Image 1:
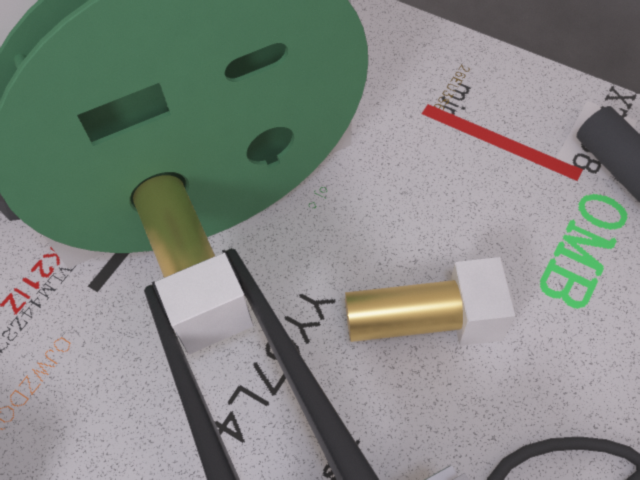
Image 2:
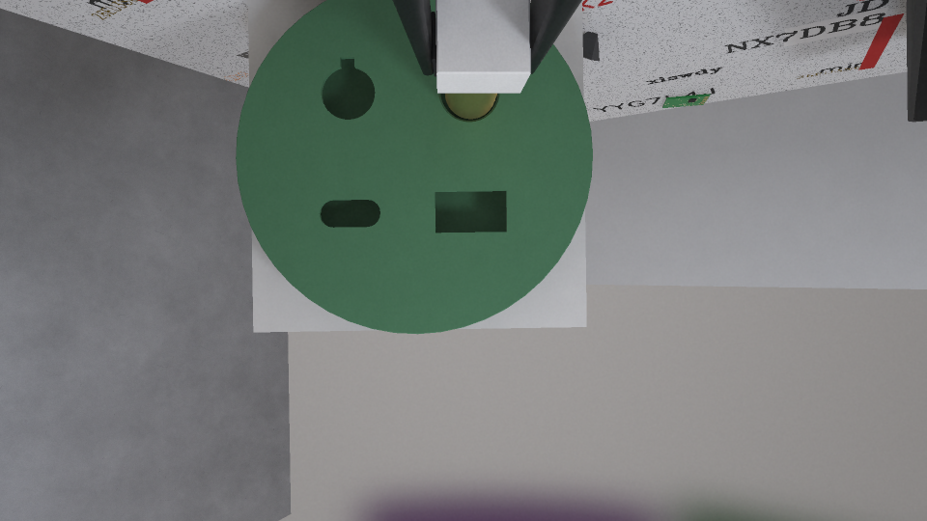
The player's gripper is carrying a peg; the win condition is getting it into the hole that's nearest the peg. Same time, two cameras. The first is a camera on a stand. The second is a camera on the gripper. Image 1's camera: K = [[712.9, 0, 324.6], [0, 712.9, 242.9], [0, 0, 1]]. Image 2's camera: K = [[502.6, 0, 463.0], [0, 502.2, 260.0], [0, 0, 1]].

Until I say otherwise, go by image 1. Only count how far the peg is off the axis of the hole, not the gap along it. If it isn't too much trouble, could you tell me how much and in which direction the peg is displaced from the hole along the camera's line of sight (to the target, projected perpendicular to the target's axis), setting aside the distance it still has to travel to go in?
1.3 mm toward the camera

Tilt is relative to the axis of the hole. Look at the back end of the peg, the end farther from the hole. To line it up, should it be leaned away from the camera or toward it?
Away

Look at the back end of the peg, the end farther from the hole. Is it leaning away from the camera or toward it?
Toward it

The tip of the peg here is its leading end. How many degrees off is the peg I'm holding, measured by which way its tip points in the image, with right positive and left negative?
2°

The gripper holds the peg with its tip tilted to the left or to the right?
The tip is tilted to the right.
